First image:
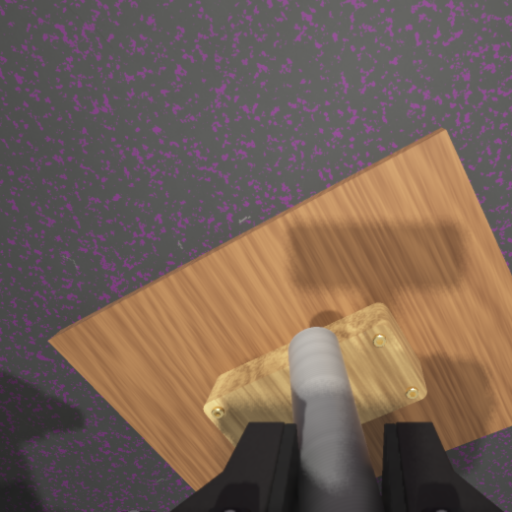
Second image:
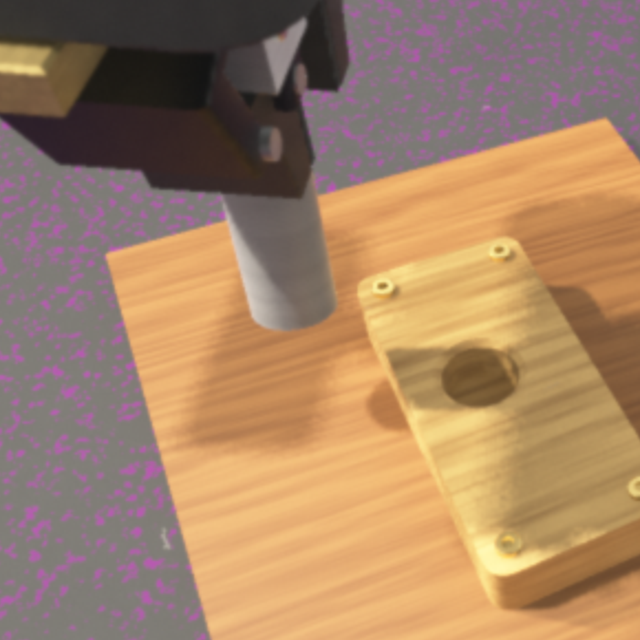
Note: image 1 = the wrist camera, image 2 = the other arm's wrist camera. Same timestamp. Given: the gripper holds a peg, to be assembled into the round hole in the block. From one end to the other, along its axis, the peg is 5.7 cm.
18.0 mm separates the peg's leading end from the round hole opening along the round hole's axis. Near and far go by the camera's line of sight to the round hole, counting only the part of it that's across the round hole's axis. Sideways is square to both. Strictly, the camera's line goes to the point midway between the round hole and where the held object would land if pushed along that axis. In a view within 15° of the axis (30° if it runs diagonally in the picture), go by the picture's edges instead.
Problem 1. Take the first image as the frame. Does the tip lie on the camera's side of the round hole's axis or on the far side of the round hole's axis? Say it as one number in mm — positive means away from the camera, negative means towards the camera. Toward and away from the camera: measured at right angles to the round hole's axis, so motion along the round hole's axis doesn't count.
-34

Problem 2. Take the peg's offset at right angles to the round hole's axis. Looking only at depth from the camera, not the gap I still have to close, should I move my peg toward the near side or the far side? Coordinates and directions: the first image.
Toward the far side.

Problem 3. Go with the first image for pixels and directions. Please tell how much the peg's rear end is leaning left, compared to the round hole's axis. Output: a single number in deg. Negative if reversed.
-12

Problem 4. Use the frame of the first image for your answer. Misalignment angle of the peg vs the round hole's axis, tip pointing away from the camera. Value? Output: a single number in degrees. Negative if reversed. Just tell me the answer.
2

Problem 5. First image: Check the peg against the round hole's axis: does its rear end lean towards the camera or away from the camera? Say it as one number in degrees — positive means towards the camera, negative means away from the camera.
2
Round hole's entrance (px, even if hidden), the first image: (321, 390)
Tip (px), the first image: (314, 348)
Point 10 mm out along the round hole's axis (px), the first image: (318, 412)
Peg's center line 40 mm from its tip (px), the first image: (334, 471)
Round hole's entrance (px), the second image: (479, 372)
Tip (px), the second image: (295, 306)
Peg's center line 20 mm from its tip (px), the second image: (274, 216)
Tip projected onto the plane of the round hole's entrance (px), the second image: (315, 364)
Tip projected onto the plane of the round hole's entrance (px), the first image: (319, 315)

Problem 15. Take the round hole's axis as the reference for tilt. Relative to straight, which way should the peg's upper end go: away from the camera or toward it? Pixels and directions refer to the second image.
Its upper end should go toward the camera.
